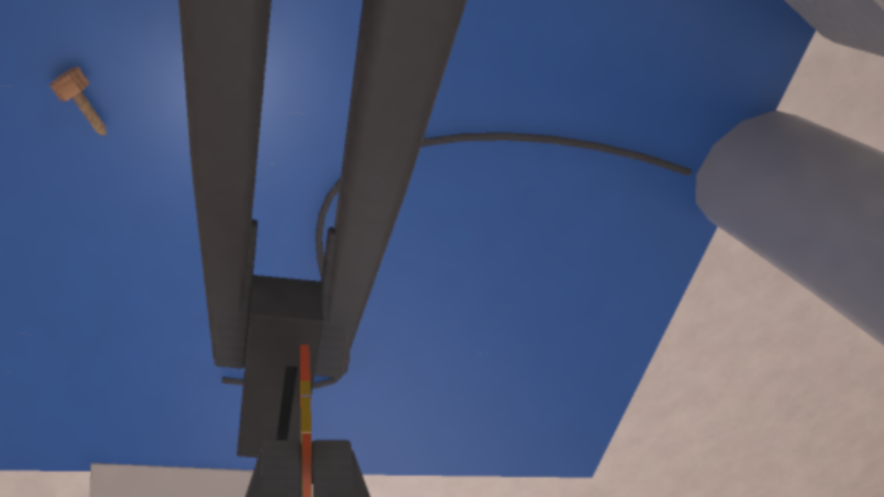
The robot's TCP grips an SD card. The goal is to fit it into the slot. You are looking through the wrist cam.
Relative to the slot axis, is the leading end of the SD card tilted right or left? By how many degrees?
0°
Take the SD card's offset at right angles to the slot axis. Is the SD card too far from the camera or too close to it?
Too close to the camera, by 10.9 mm.
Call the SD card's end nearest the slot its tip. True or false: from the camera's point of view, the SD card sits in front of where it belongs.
True
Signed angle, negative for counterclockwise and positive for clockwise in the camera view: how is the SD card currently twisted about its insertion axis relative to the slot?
-7°
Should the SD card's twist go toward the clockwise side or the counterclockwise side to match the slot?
clockwise
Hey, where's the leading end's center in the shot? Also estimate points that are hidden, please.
(304, 385)
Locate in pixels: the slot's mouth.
(286, 404)
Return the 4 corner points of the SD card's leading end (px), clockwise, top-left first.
(300, 344), (308, 344), (309, 422), (300, 422)
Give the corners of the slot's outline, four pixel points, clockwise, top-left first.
(285, 365), (297, 366), (287, 441), (276, 440)
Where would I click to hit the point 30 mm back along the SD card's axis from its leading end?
(306, 470)
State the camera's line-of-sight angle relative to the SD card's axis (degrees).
37°
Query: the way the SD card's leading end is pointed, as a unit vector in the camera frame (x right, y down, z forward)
[0.02, -0.54, 0.84]
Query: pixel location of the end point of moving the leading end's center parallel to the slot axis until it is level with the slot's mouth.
(304, 370)
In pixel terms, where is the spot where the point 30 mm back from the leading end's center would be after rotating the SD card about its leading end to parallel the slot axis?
(306, 470)
